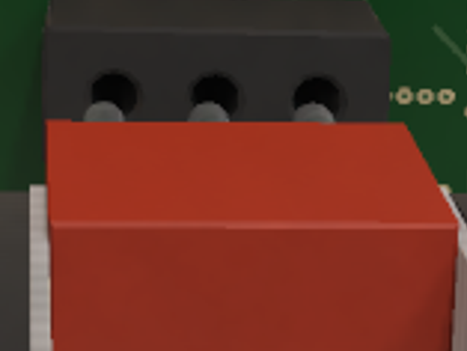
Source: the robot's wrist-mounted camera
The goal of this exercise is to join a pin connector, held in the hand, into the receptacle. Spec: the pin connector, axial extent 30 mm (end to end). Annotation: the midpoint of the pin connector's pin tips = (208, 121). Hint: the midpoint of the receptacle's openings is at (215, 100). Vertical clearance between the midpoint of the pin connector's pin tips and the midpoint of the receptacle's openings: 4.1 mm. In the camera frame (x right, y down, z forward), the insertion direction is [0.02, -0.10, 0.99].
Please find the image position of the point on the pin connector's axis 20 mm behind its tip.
(235, 225)
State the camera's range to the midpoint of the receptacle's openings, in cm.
15.3 cm
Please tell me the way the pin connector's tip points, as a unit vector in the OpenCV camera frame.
[-0.03, -0.19, 0.98]
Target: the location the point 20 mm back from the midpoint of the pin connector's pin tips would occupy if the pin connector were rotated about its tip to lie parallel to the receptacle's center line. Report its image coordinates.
(220, 200)
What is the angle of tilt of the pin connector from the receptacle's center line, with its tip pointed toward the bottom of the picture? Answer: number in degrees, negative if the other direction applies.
-5
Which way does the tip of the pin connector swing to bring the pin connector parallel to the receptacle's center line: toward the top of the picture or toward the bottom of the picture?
Down
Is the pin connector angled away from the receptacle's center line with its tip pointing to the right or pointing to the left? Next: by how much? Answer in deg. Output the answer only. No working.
3 deg left
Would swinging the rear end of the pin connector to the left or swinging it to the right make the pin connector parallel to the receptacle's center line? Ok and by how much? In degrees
3 deg left
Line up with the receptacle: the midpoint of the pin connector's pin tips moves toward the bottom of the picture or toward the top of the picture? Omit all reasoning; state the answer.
Up
